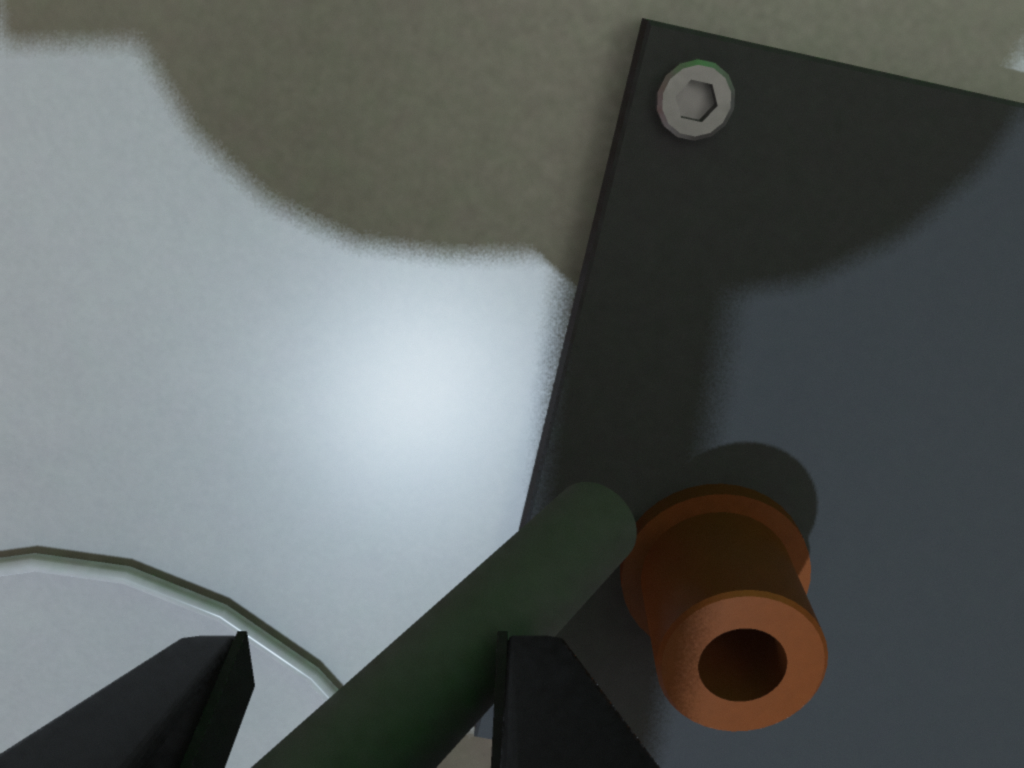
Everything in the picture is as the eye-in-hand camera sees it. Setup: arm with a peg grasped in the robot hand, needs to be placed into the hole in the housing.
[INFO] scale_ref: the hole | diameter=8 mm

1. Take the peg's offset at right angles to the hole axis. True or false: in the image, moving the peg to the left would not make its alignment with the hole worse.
False

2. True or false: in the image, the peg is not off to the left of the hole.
False

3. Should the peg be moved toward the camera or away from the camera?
away from the camera

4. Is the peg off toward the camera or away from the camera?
toward the camera

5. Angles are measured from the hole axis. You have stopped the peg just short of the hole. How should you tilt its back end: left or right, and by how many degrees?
Right, 29.0°
